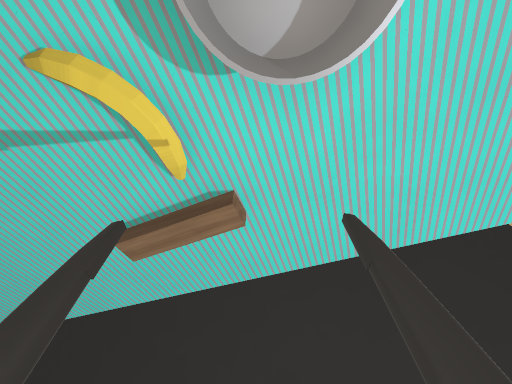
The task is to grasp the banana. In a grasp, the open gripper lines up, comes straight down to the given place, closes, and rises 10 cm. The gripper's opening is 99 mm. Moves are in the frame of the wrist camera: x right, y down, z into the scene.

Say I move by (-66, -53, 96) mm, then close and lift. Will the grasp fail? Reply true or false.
false
